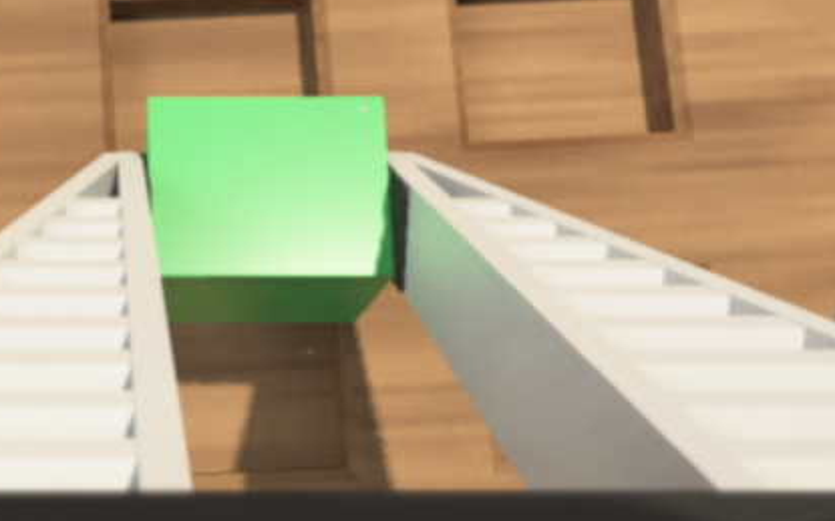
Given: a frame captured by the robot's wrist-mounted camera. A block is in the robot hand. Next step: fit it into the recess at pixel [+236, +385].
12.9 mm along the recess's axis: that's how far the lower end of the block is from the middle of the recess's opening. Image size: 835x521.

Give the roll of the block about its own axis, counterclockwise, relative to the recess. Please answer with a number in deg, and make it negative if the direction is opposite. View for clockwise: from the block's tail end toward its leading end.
-3
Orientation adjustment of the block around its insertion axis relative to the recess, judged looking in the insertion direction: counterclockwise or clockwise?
counterclockwise
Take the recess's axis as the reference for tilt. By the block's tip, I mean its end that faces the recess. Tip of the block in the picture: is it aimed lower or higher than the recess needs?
lower
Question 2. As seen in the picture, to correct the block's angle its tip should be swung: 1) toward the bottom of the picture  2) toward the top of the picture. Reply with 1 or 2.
2
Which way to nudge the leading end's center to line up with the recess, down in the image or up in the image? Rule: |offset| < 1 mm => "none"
down
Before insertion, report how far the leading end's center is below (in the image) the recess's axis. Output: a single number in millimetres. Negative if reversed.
-20.6
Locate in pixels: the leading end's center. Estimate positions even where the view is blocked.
[246, 243]
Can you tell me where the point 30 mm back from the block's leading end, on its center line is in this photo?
[268, 185]
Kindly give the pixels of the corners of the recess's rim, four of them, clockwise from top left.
[124, 304], [337, 294], [351, 468], [133, 478]
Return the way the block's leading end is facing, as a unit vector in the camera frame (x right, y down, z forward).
[0.01, 0.31, 0.95]
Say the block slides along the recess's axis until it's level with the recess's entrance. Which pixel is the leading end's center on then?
[238, 254]
